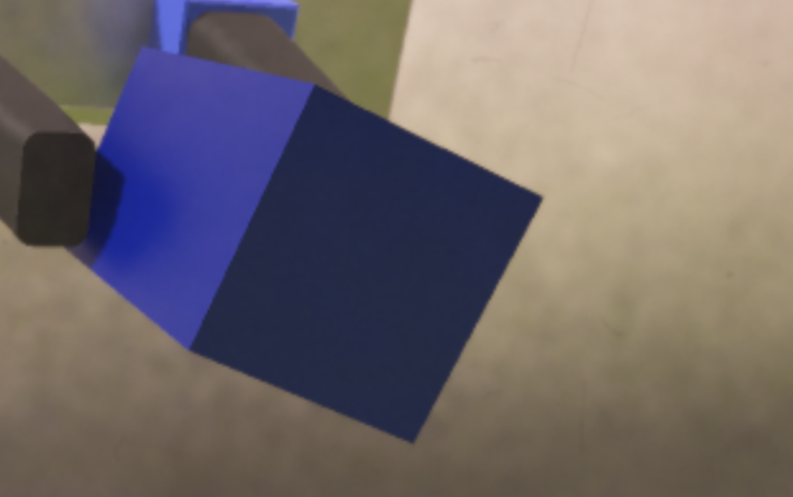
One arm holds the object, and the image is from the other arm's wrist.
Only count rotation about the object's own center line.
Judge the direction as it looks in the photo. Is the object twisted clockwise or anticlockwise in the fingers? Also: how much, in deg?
clockwise, 20°
